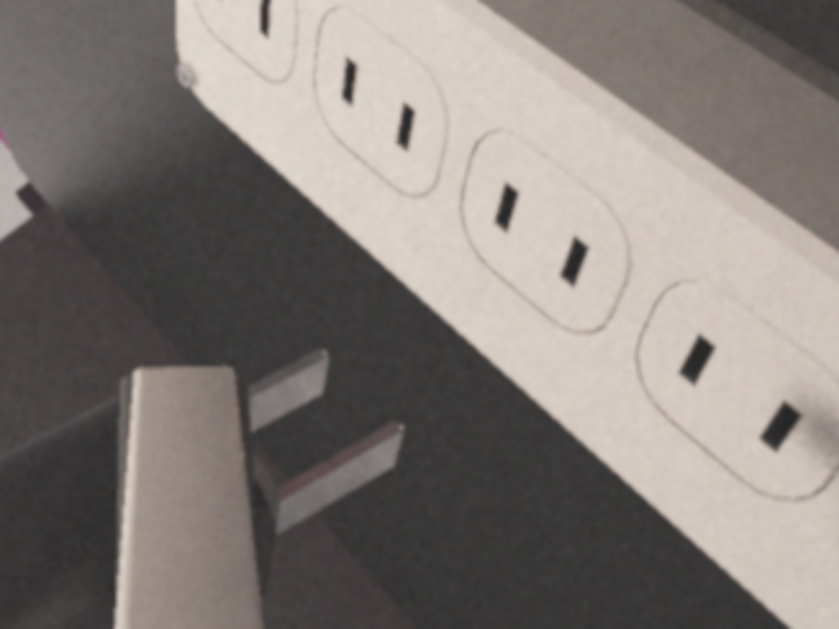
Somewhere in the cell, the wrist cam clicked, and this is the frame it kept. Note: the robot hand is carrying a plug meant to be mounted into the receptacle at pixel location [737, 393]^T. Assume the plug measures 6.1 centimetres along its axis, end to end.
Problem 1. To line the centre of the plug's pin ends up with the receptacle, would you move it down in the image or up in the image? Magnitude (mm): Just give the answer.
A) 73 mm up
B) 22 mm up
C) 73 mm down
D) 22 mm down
D
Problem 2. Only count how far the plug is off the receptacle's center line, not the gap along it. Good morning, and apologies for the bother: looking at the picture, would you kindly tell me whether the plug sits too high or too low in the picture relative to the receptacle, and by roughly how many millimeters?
Too high, by 22 mm
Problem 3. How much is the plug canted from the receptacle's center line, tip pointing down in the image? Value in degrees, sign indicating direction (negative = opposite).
1
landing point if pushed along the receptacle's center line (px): (631, 242)
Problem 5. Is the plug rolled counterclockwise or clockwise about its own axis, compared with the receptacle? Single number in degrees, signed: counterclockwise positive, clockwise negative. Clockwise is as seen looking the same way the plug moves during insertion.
0
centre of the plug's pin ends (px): (359, 405)
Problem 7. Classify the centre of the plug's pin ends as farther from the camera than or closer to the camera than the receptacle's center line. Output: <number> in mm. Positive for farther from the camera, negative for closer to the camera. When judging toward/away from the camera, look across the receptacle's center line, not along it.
0
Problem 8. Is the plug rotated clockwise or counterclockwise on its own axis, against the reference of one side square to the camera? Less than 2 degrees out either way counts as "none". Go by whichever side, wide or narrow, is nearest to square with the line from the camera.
counterclockwise
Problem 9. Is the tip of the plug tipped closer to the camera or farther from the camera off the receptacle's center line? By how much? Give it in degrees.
2 degrees farther
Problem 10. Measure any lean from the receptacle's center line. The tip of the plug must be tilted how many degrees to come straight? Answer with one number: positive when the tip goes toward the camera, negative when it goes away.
+2°
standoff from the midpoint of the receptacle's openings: 43 mm
